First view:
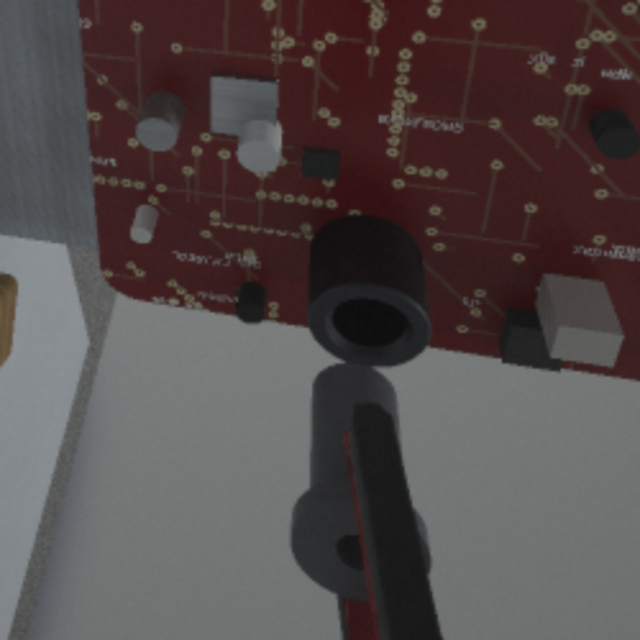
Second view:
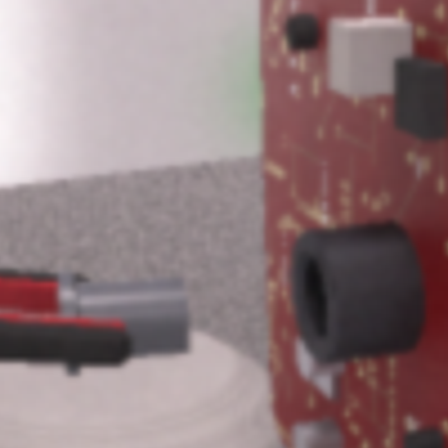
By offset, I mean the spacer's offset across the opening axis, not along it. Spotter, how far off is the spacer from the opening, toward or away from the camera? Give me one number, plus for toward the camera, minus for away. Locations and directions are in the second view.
-9.0 mm
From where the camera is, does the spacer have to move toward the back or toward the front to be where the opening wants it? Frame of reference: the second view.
front
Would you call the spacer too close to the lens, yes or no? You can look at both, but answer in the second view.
No
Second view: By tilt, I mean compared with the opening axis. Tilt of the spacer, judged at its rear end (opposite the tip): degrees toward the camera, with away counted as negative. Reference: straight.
-7°
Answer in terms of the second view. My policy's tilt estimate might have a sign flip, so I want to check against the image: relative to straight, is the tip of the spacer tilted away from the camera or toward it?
The tip is tilted toward the camera.
